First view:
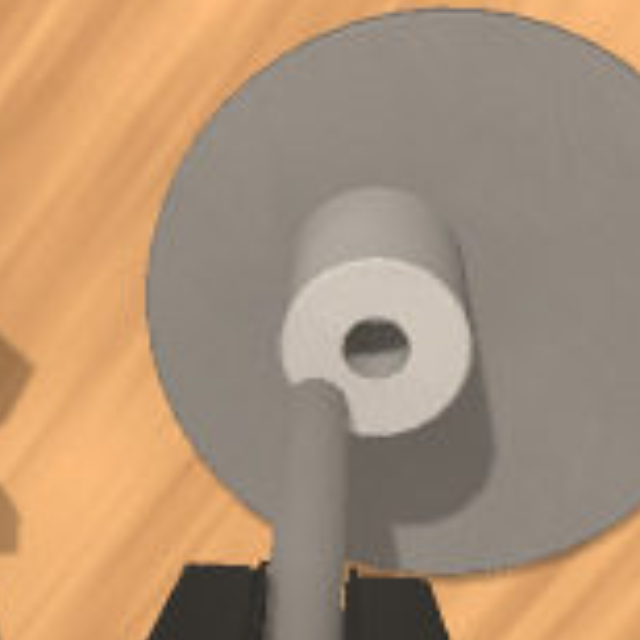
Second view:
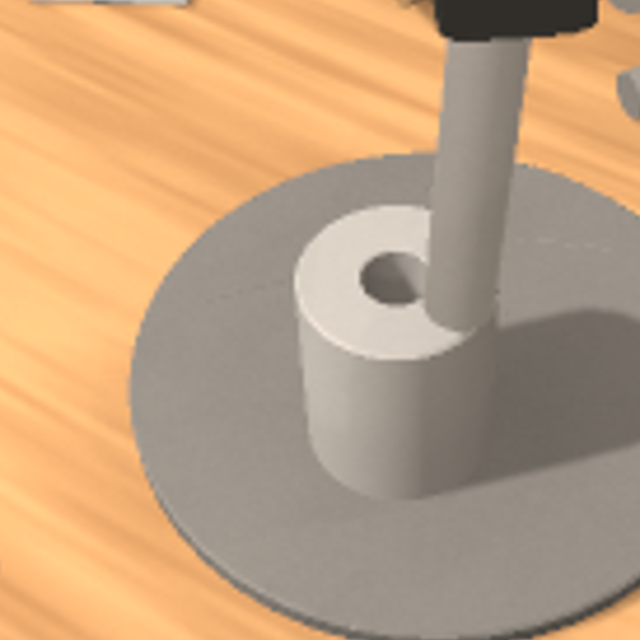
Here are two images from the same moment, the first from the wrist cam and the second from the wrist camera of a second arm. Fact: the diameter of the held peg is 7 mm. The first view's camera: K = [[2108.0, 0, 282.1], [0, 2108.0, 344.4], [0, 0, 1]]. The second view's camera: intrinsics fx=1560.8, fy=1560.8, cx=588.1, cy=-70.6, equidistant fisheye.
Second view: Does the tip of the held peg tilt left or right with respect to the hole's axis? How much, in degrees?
3 deg left
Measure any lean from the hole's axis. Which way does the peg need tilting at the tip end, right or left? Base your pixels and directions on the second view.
Right
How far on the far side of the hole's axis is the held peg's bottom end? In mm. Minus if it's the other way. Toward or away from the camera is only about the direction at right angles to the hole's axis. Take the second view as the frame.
-6
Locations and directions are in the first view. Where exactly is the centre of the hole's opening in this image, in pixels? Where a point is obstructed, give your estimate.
(376, 350)
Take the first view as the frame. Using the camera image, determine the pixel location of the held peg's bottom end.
(315, 407)
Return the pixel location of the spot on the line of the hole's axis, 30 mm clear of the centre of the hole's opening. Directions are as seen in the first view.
(375, 466)
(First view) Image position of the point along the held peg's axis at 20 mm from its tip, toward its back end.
(310, 496)
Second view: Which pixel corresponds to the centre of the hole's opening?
(396, 277)
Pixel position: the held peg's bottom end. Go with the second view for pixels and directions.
(458, 304)
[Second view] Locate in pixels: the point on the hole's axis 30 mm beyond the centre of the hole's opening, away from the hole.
(394, 54)
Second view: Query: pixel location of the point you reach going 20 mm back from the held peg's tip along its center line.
(475, 158)
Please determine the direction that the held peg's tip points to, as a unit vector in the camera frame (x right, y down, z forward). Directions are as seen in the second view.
[-0.13, 0.80, 0.58]
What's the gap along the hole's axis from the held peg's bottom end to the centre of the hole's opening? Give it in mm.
3 mm
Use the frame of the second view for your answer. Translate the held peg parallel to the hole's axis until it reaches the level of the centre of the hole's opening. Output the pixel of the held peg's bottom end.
(458, 322)
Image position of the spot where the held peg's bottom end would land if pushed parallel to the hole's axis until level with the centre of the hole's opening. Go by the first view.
(316, 397)
